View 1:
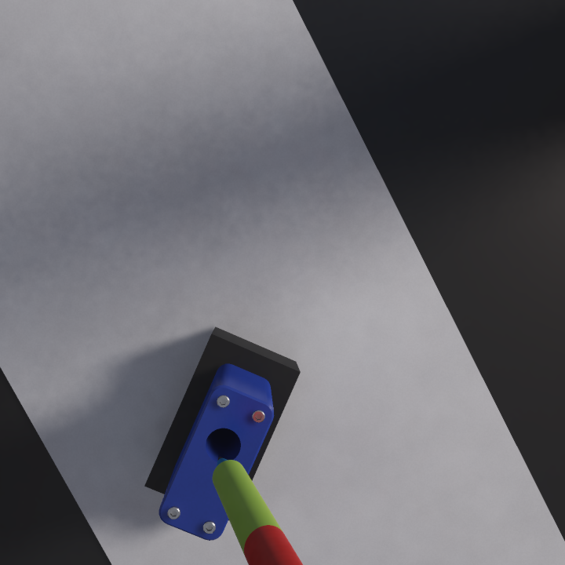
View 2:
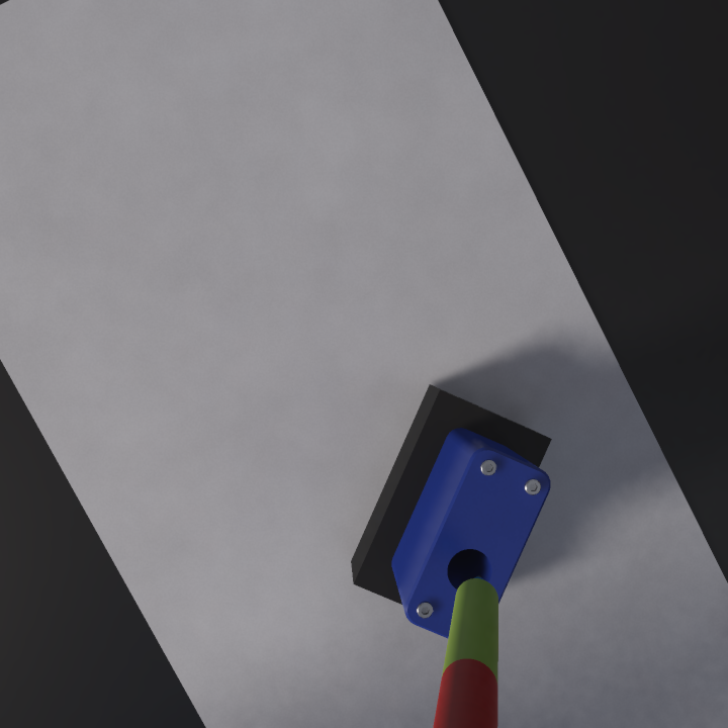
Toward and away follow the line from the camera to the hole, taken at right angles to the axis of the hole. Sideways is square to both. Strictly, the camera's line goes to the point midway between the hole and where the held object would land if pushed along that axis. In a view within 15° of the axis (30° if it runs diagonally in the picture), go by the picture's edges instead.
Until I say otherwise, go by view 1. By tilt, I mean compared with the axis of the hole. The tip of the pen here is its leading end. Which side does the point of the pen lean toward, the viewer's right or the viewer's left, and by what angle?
The viewer's left, 13°
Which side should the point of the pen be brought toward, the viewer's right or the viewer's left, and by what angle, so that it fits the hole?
The viewer's right, 13°
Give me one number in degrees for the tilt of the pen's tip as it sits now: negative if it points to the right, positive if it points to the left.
+13°
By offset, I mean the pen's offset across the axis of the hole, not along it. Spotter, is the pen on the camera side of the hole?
No
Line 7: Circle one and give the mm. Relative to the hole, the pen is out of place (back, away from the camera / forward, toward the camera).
Back, away from the camera, 1.4 mm
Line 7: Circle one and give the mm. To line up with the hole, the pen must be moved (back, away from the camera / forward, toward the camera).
Forward, toward the camera, 1.4 mm
